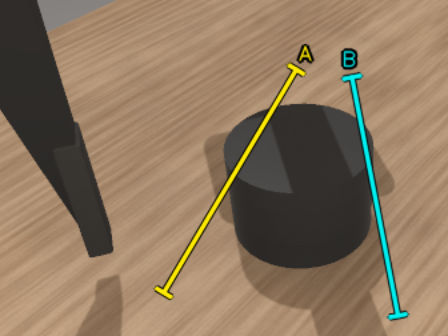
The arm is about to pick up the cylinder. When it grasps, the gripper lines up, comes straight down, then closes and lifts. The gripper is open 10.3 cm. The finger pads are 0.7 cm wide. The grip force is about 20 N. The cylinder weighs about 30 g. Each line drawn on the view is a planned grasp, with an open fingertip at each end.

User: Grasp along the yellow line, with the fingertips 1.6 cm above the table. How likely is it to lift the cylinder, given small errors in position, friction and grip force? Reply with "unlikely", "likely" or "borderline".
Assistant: unlikely
